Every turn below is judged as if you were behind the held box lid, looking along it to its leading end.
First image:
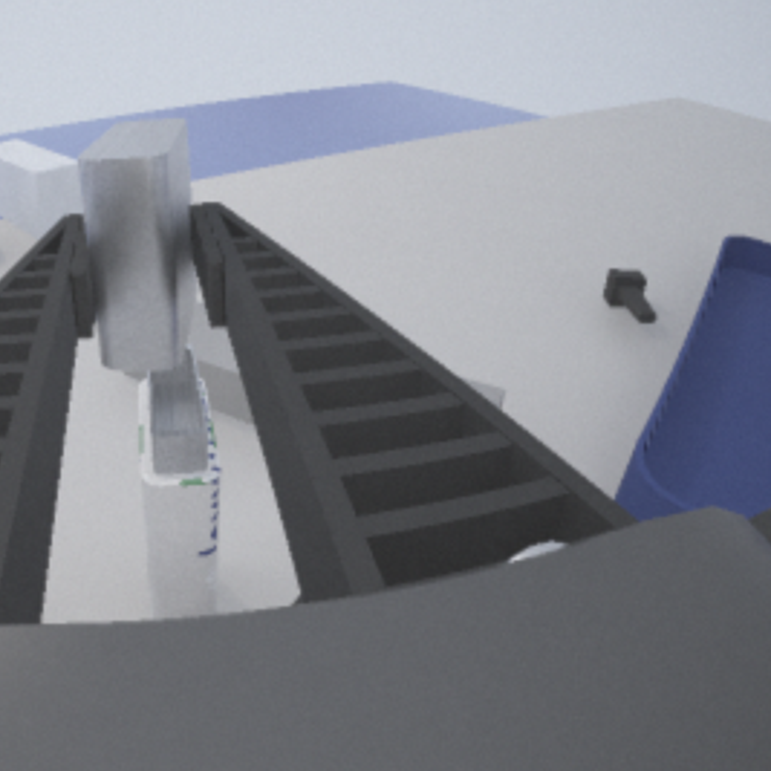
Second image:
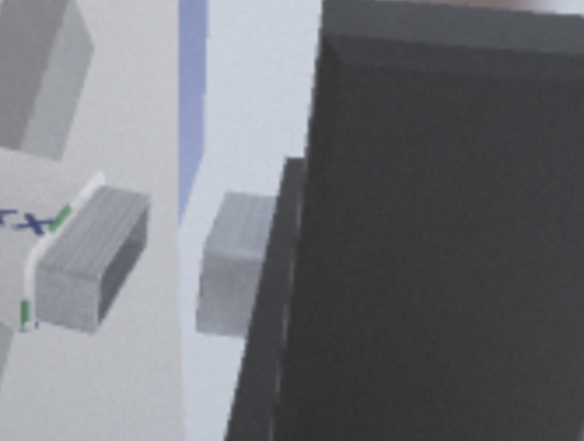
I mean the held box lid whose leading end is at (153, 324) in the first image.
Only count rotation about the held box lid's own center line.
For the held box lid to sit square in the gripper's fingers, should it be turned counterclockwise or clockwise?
Counterclockwise
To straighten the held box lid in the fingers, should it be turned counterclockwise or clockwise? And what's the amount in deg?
Counterclockwise, 11°
